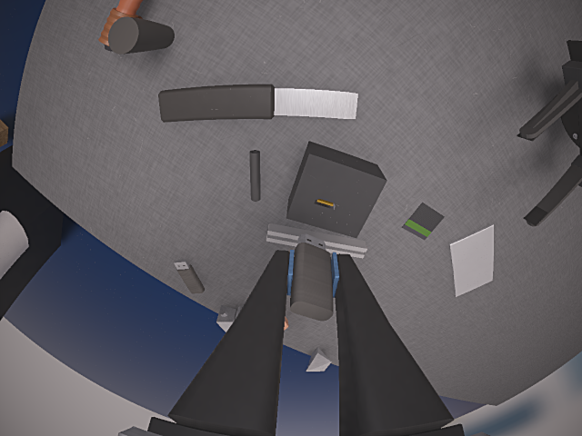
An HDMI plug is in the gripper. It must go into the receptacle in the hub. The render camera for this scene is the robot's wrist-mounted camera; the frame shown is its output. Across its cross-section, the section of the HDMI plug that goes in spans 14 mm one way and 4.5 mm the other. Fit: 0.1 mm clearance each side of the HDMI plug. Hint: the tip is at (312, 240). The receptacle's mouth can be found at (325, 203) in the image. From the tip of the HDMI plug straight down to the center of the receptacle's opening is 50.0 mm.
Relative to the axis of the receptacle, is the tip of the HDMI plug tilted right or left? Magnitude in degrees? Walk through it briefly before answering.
Tip at (312, 240)
30 mm back along its center line: (312, 286)
If it were straight, that would be at (313, 285)
The difference has a component of 1.5 px left
At about 2.46 px/mm, that's 1.5 / 2.46 = 0.6 mm
Its back end leans asin(0.6 / 30) = 1° that way, so its tip points right
Final answer: right, 1°
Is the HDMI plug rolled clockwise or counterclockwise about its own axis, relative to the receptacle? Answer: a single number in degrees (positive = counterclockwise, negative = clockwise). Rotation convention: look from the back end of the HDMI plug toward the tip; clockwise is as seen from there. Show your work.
Across its tip, its midline runs from (300, 235) to (325, 245)
Matched to the receptacle, that would run from (299, 236) to (326, 243)
So it's rolled about 7° clockwise
Final answer: -7
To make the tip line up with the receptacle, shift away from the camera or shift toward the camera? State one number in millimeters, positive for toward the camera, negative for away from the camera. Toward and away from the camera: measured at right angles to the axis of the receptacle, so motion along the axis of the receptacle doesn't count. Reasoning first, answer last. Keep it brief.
Tip at (312, 240), receptacle at (325, 203)
Gap along the axis ≈ 50.0 mm
Pushed straight in, it lands at (311, 192)
Its miss has a component of 12.0 px toward the camera
Scale that way ≈ 1.34 px/mm
Offset = 12.0 / 1.34 = 9.0 mm
Final answer: -9.0
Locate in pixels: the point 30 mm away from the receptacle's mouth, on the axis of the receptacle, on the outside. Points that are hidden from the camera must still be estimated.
(328, 230)
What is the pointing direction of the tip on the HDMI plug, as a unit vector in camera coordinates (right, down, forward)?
[0.07, -0.56, 0.83]
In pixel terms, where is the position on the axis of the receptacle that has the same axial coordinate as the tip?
(330, 252)
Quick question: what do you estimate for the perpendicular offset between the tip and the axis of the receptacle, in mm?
12.3 mm
